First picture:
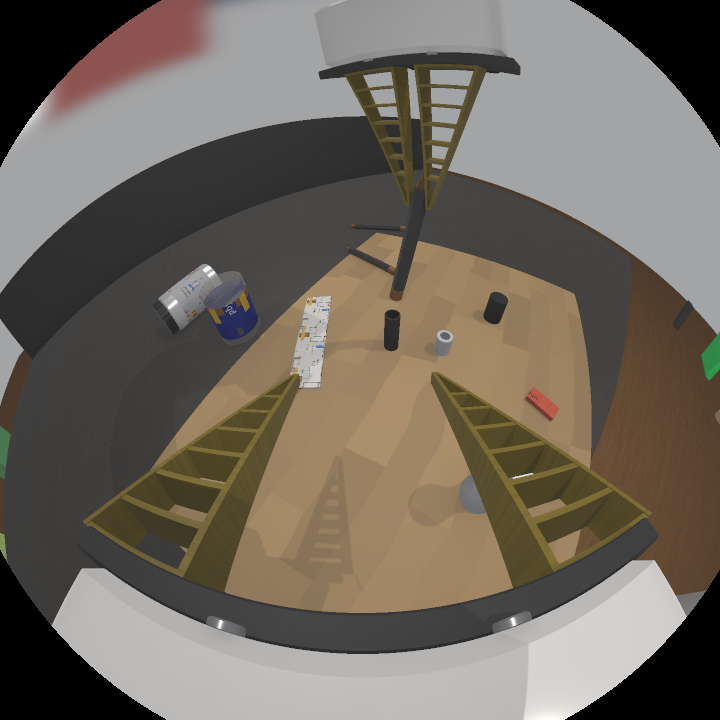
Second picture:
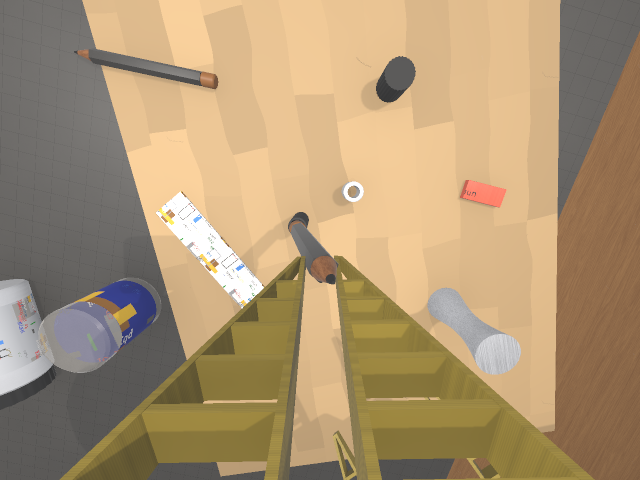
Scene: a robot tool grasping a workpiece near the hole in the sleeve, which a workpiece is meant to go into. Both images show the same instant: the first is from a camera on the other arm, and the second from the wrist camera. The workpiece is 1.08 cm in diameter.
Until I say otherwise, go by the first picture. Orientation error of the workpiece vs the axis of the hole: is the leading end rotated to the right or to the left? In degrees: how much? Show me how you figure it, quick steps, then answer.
Leading end at [395, 297]
50 mm back along its center line: [408, 248]
If it were straight, that would be at [397, 244]
The difference has a component of 10.7 px to the right
At about 1.39 px/mm, that's 10.7 / 1.39 = 7.7 mm
Its rear end leans asin(7.7 / 50) = 9° that way, so its leading end points to the left
Final answer: left, 9°
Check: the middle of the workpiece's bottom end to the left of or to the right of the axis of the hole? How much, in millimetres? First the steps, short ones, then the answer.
Leading end at [395, 297], hole at [392, 314]
Gap along the axis ≈ 18.1 mm
Pushed straight in, it lands at [394, 313]
Its miss has a component of 2.1 px to the right
Scale that way ≈ 1.12 px/mm
Offset = 2.1 / 1.12 = 1.9 mm
Final answer: right, 1.9 mm
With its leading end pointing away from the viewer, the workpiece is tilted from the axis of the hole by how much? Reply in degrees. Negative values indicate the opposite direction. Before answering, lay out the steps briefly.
If it were straight, the workpiece would be seen about 53° from end-on
It's seen about 49° from end-on
Its rear end leans 53 - 49 = 4° toward the viewer, so its leading end points away from the viewer
Final answer: 4
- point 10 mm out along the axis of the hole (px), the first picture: [392, 305]
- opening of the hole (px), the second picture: [297, 226]
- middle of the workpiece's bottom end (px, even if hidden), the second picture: [296, 228]
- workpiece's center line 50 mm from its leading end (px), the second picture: [306, 242]
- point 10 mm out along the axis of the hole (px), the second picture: [296, 229]
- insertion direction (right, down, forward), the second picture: [0.00, -0.20, 0.98]
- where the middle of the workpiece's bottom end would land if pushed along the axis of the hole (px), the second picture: [298, 224]
